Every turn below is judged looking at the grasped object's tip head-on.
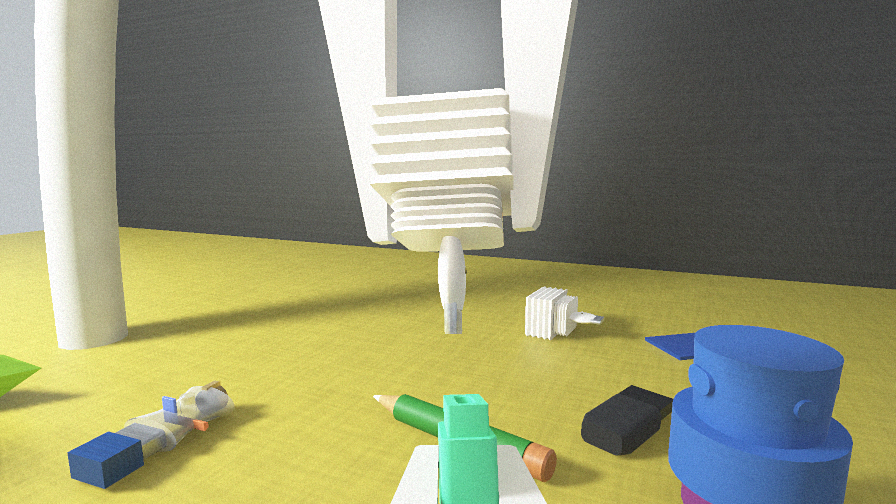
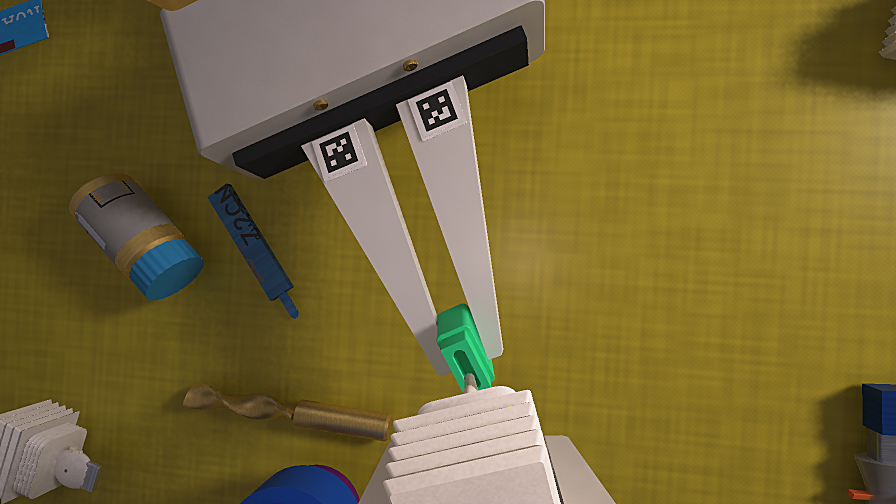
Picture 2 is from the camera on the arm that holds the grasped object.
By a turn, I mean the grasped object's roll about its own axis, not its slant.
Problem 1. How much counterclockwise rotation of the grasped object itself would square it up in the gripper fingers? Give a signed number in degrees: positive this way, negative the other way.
12.9

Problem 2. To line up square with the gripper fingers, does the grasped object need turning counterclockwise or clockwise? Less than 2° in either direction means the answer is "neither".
Counterclockwise
